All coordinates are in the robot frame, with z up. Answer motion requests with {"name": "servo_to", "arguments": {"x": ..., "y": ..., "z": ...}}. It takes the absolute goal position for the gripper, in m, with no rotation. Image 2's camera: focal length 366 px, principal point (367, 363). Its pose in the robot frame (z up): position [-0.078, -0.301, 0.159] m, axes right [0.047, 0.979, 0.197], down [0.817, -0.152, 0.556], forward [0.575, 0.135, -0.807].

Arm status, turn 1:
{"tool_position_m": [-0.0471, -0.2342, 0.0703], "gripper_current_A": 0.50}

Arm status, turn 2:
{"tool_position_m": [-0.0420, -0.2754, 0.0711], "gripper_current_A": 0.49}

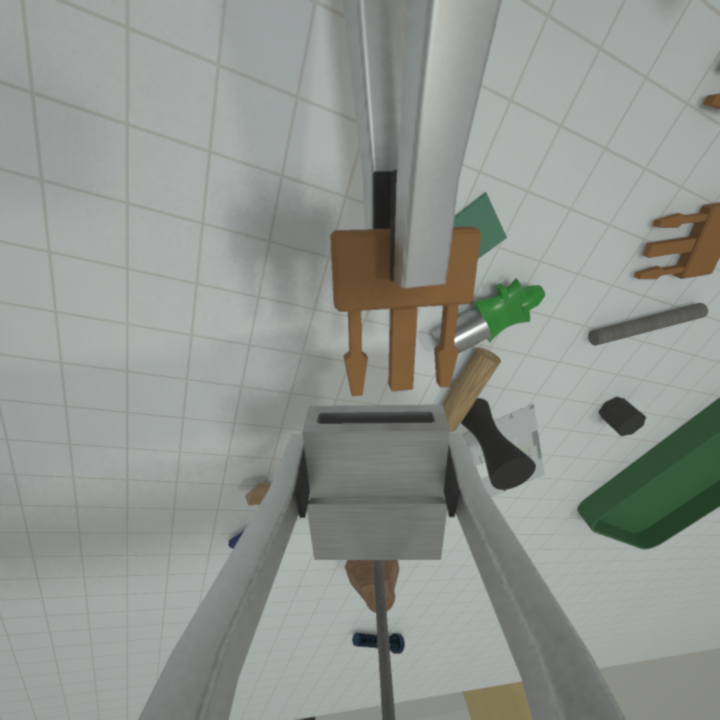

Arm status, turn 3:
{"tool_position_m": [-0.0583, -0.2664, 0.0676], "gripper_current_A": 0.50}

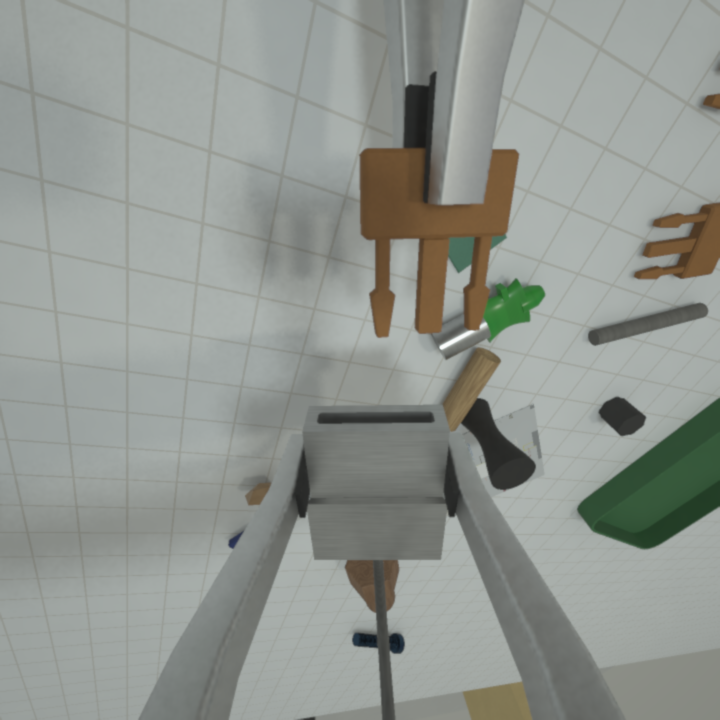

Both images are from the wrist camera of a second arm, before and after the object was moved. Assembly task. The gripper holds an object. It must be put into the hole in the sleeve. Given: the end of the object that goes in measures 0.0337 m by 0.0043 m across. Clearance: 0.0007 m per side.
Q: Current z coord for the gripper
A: 0.0676 m

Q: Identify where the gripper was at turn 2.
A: [-0.0420, -0.2754, 0.0711]

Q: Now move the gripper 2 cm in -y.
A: {"name": "servo_to", "arguments": {"x": -0.0583, "y": -0.2864, "z": 0.0676}}
